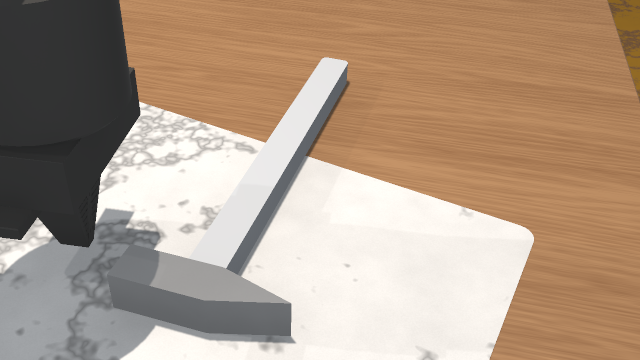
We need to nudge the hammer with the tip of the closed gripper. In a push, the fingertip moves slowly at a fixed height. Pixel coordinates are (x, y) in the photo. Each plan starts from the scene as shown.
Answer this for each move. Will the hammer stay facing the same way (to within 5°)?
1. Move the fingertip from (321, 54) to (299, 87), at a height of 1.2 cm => Yes
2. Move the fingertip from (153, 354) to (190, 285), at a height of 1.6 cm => Yes
